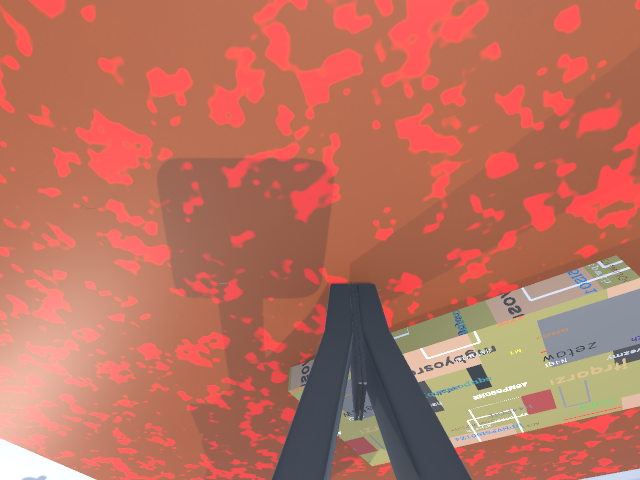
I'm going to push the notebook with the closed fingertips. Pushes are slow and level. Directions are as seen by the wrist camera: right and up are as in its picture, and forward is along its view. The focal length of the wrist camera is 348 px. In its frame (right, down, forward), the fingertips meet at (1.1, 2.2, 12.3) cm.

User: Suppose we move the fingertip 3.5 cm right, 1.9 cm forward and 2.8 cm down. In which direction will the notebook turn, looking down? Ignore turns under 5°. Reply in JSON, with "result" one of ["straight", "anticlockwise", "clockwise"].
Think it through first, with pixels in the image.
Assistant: The push goes from (351, 303) to (432, 361).
In the image, it goes mostly right.
The center of mass is at (465, 385).
The push's line passes through the center of mass.
Pushing right, through the center of mass, slides it with almost no turn.
Answer: {"result": "straight"}

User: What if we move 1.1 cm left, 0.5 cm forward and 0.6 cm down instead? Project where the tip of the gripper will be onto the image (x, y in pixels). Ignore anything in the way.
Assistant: (320, 317)

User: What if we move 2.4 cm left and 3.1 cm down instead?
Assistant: (284, 390)

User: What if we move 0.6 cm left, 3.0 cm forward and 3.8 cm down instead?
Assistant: (331, 377)

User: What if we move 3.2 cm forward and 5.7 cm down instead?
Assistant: (345, 418)
